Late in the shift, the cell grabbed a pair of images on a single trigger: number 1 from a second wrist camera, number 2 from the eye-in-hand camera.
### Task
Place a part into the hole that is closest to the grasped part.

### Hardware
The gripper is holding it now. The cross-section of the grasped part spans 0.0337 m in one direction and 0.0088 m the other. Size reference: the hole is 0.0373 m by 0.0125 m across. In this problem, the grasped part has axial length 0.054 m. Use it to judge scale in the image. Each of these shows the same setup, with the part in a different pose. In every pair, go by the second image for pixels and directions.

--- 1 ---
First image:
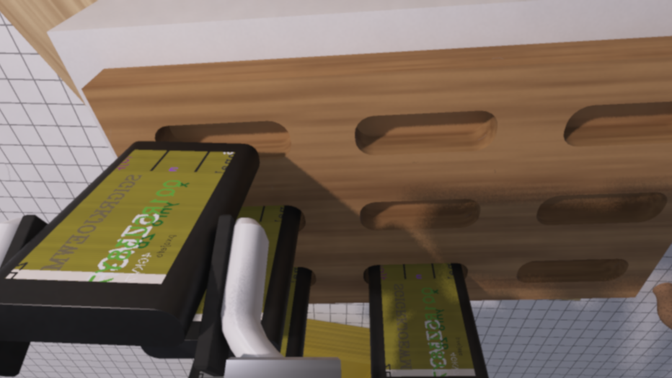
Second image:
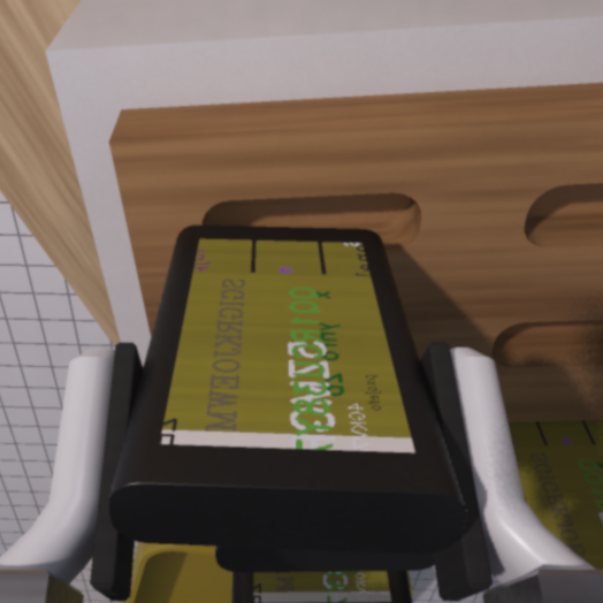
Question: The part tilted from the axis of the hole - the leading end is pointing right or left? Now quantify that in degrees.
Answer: 0°
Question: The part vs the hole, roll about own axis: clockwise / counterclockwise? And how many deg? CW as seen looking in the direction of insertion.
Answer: clockwise, 4°
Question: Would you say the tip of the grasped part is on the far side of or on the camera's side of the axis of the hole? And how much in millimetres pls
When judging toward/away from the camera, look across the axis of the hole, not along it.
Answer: camera's side, 0.8 mm

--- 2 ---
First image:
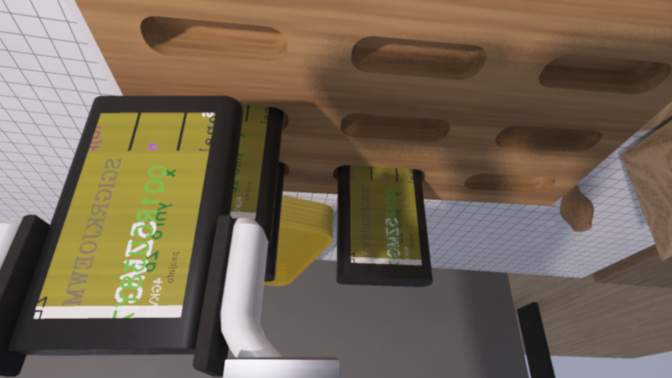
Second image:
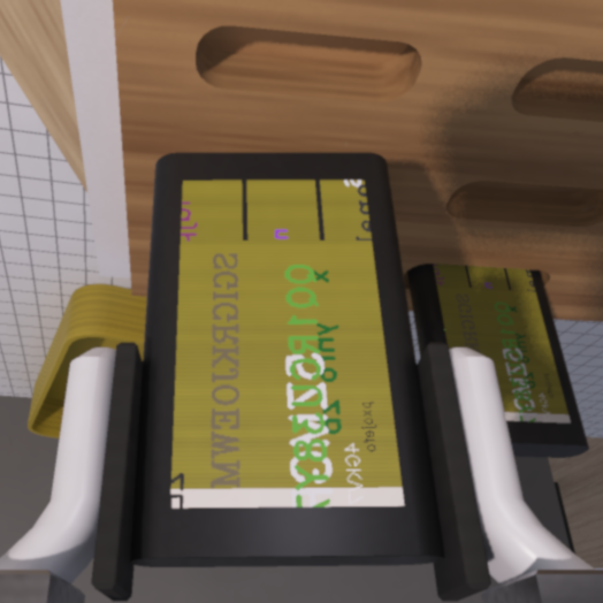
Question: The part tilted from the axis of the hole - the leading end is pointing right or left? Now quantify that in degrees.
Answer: 0°
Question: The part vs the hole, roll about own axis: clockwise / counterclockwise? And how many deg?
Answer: counterclockwise, 6°
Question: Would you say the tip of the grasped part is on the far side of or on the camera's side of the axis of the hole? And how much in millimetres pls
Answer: camera's side, 1.2 mm

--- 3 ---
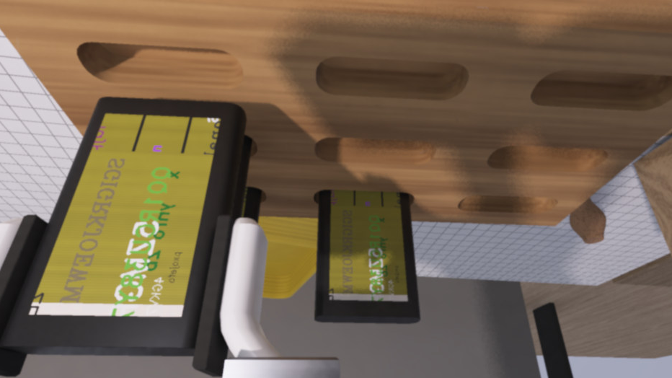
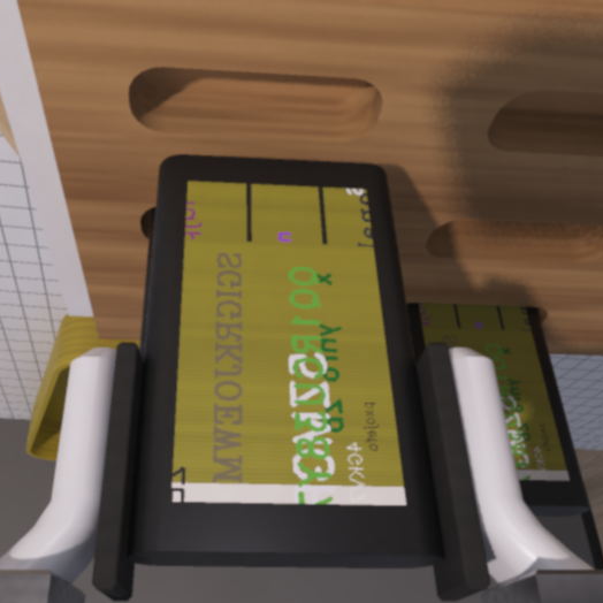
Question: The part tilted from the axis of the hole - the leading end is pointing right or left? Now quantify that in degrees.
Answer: 0°
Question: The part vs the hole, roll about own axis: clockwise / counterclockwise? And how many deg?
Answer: 0°
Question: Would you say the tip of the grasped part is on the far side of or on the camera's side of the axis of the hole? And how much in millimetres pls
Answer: far side, 5.7 mm
